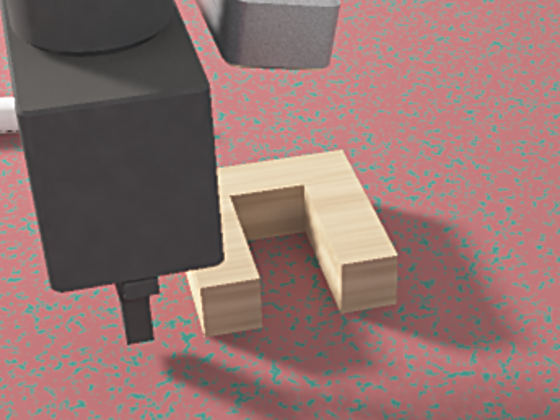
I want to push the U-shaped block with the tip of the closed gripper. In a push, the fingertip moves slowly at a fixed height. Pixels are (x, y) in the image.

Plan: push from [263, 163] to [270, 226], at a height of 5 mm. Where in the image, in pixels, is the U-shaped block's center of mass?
[275, 231]

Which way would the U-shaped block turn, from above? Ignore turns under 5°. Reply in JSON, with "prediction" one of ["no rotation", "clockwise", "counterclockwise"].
{"prediction": "no rotation"}
